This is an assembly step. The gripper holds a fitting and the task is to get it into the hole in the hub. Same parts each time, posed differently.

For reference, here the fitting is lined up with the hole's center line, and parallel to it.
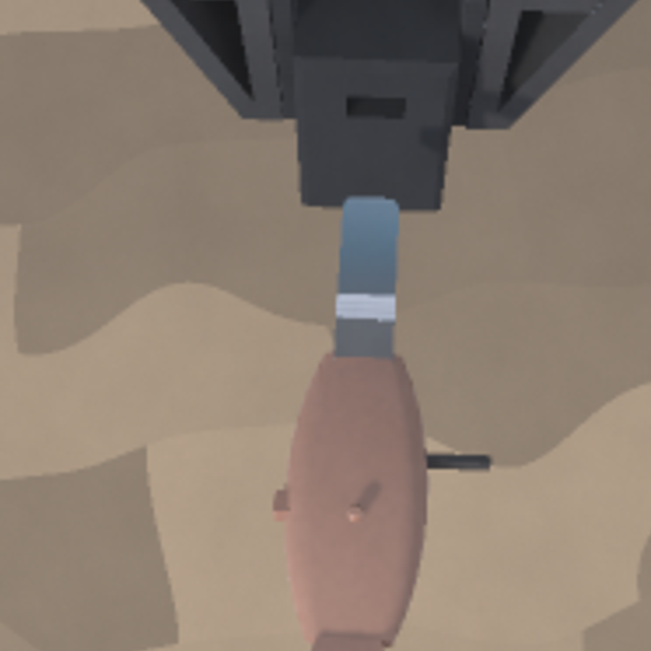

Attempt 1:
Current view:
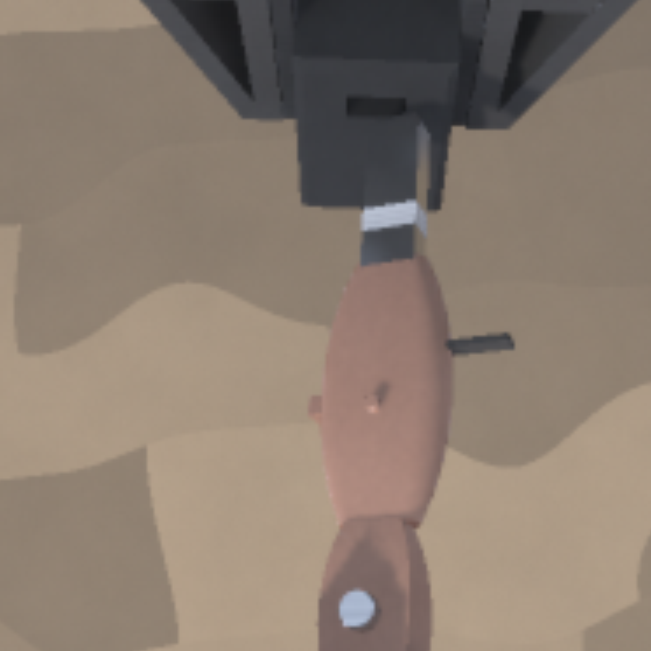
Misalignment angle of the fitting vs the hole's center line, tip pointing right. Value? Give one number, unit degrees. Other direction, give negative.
0
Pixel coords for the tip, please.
(399, 122)

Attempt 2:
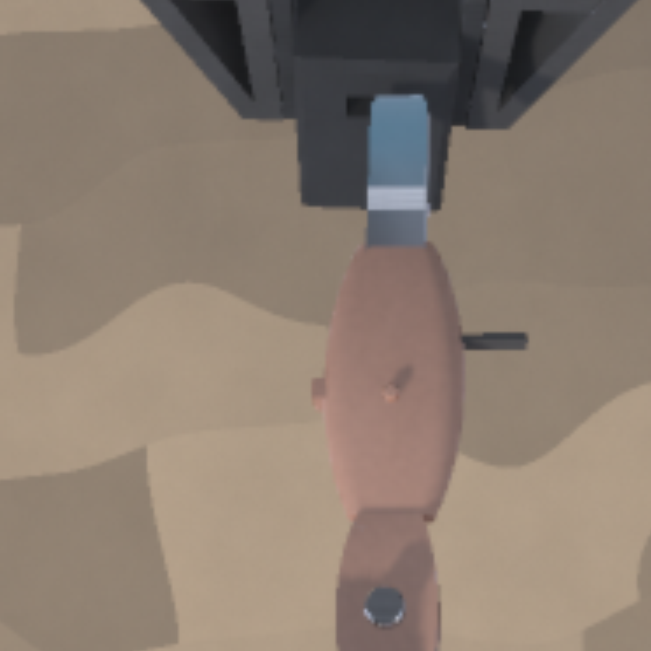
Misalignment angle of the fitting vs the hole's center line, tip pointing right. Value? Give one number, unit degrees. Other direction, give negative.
-1
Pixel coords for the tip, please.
(400, 103)

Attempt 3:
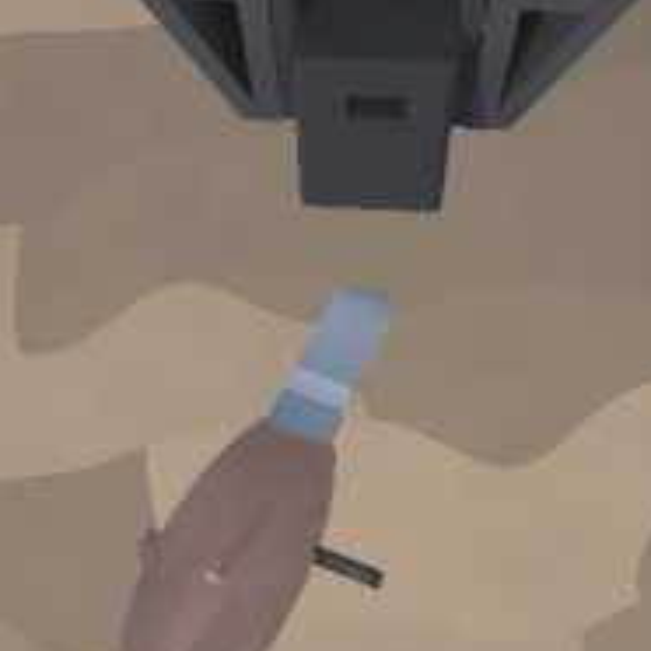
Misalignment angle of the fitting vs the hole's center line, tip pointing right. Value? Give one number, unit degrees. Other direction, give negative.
20
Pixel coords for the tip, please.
(367, 301)

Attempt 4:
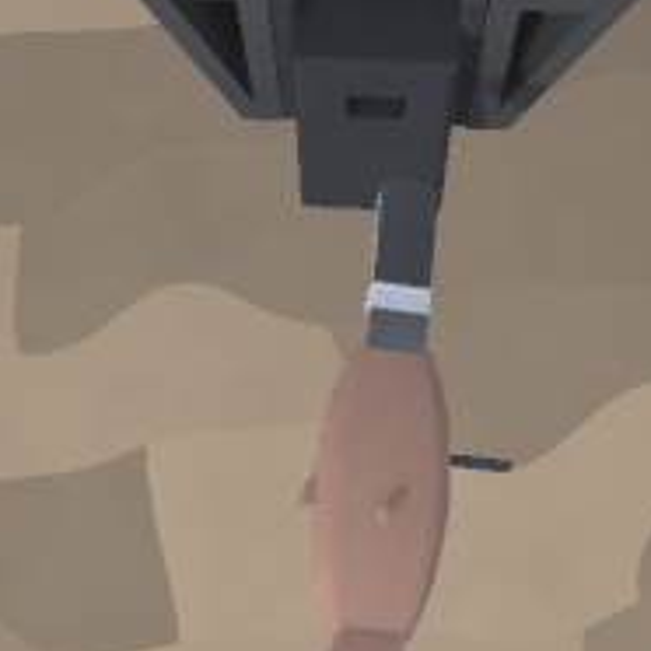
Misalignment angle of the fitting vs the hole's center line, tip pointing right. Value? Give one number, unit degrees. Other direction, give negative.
3
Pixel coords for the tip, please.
(408, 186)

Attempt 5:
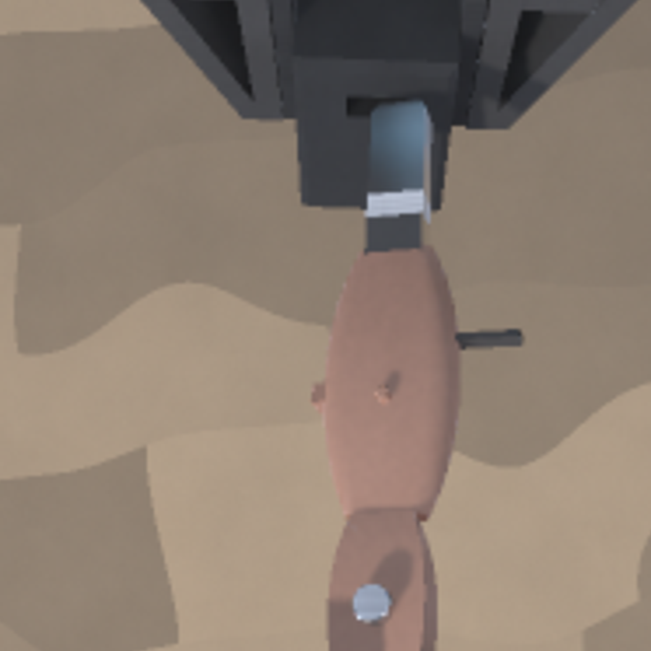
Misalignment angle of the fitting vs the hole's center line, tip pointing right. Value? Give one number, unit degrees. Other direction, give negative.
0
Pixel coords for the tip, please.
(402, 108)

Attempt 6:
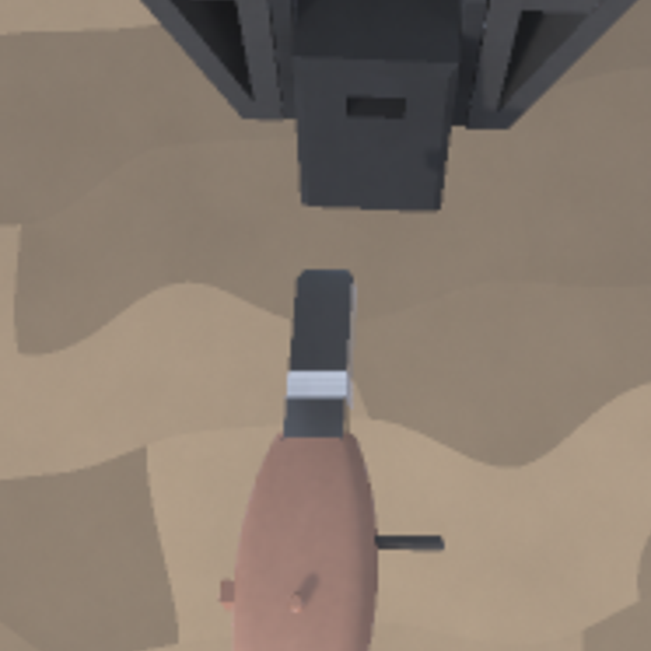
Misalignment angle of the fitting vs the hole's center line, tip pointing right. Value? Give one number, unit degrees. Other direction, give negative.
0
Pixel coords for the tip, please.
(328, 275)

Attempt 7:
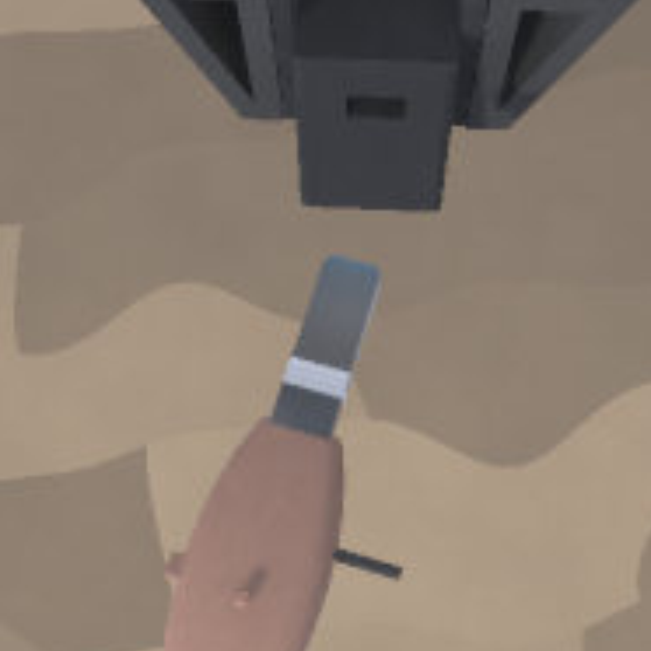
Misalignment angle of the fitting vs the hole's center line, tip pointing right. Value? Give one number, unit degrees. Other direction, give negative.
14
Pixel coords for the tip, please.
(354, 265)
